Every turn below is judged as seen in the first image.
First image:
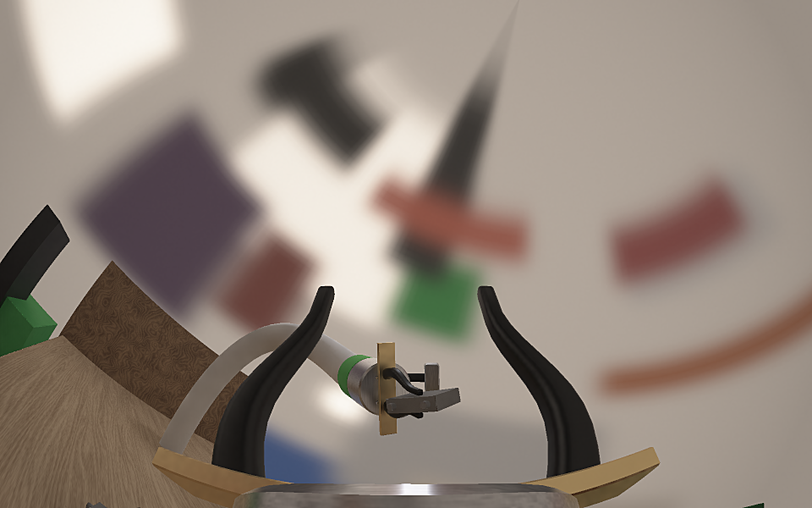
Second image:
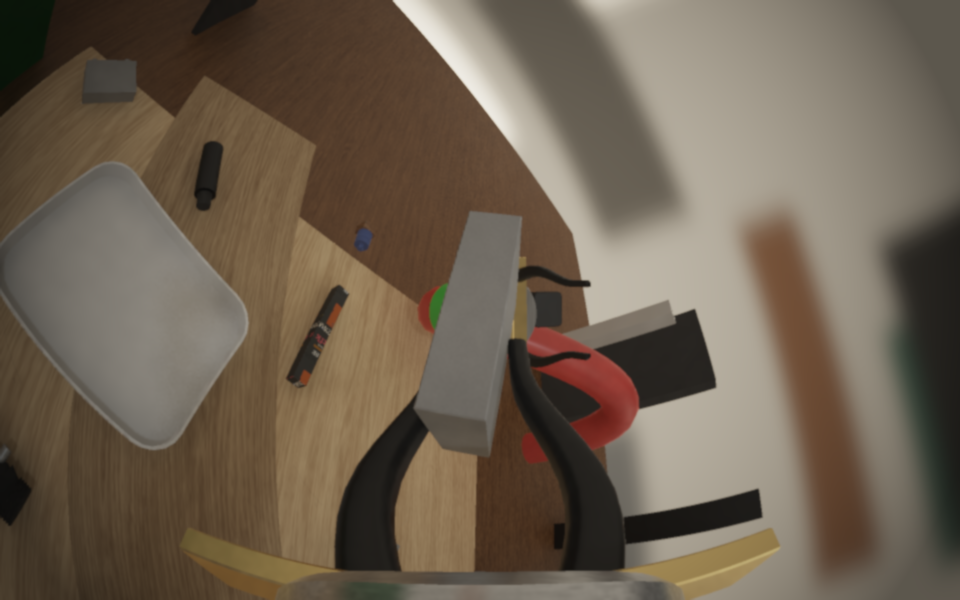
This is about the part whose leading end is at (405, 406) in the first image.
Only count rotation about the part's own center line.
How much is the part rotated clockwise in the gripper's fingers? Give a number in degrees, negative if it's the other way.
-10.6
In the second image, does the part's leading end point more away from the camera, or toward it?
Away
